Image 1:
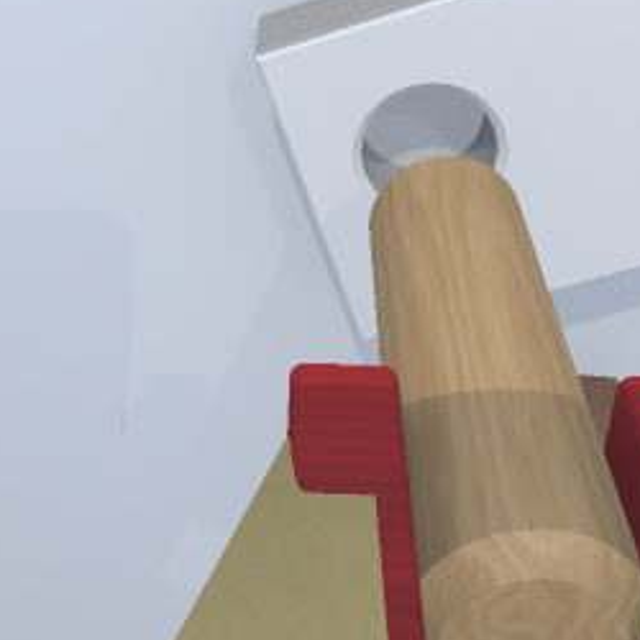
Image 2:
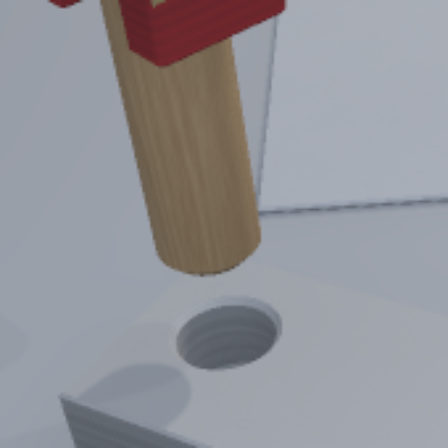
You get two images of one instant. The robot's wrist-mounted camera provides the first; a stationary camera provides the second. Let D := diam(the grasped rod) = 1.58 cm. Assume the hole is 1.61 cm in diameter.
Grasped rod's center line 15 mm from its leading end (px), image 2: (194, 164)
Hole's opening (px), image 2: (225, 331)
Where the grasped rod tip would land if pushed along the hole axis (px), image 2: (225, 331)
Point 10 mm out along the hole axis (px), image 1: (438, 194)
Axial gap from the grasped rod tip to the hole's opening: 15.3 mm
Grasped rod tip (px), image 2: (210, 252)
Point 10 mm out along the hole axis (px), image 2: (215, 280)
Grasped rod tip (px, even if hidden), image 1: (443, 216)
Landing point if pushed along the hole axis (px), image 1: (430, 154)
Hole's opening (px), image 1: (430, 155)
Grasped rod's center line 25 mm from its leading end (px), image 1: (471, 352)
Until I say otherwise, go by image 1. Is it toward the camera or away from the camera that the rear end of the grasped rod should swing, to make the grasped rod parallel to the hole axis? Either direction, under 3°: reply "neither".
neither
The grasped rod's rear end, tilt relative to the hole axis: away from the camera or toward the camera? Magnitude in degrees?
0°
